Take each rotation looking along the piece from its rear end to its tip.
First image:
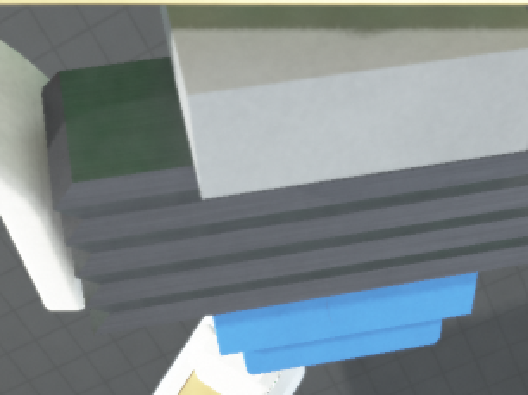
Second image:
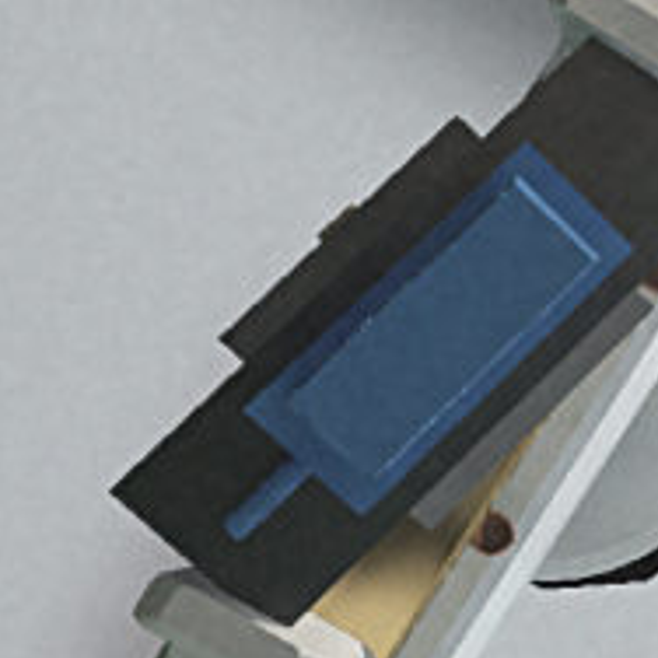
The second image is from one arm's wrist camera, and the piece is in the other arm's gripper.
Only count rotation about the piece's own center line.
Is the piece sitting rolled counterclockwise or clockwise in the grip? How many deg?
Counterclockwise, 13 deg
